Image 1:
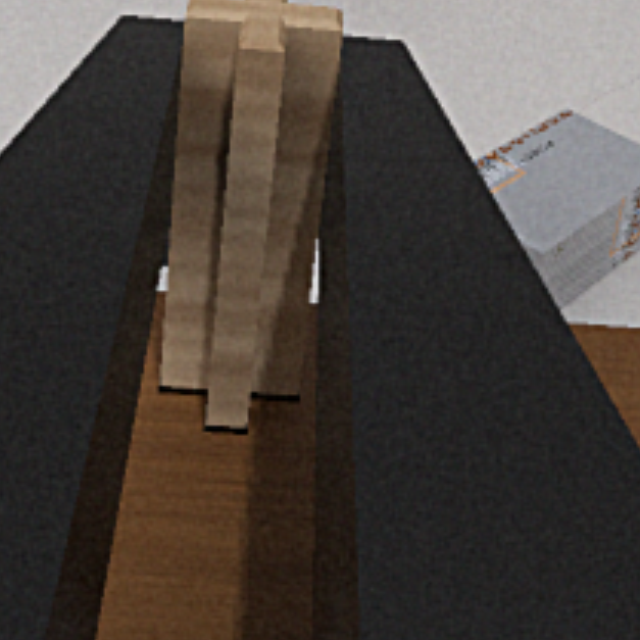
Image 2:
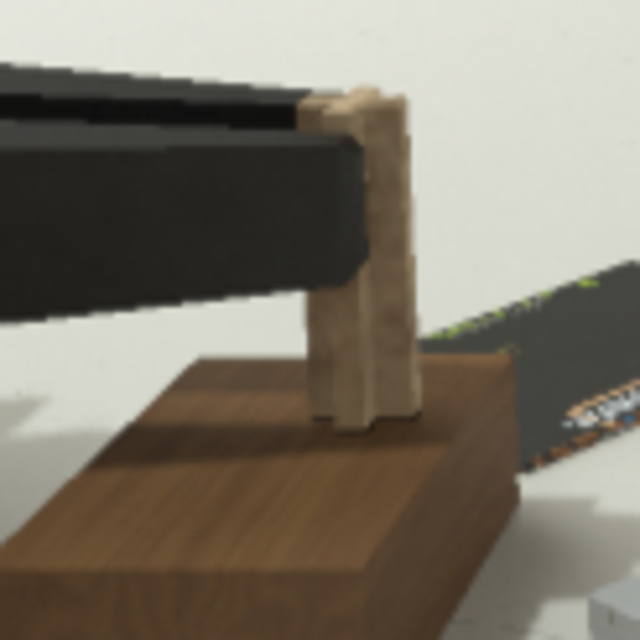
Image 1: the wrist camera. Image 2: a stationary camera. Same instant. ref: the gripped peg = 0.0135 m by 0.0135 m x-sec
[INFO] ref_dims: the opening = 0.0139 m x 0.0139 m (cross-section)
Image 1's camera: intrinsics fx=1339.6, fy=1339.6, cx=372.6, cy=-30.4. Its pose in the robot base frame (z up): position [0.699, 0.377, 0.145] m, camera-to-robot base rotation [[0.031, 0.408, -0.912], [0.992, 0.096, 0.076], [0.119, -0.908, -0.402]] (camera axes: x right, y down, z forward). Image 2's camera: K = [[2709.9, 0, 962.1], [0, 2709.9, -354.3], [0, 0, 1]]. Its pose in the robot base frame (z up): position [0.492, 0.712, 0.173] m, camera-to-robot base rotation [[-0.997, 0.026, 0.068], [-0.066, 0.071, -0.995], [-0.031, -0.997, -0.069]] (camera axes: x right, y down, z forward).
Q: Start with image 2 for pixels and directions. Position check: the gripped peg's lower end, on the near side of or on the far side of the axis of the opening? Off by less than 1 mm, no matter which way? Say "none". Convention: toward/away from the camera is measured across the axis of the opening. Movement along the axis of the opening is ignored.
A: none
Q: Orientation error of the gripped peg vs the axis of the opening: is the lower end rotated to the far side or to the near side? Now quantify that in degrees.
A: 0.1° to the near side
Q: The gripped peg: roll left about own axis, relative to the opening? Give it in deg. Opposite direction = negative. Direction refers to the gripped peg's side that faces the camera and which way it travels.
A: 0.0
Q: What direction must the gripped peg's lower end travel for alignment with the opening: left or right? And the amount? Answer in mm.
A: 0 mm
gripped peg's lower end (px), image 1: [230, 382]
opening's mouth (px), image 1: [230, 382]
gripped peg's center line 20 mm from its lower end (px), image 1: [246, 212]
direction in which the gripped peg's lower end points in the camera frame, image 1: [-0.12, 0.91, 0.40]
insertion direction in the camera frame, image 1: [-0.12, 0.91, 0.40]
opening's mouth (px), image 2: [366, 416]
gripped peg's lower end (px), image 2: [366, 414]
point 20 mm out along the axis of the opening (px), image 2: [359, 263]
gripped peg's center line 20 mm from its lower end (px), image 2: [359, 261]
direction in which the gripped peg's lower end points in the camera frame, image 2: [0.03, 1.00, 0.07]
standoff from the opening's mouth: 0 mm
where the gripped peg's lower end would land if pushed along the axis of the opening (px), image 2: [366, 416]
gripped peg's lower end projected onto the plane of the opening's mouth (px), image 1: [230, 383]
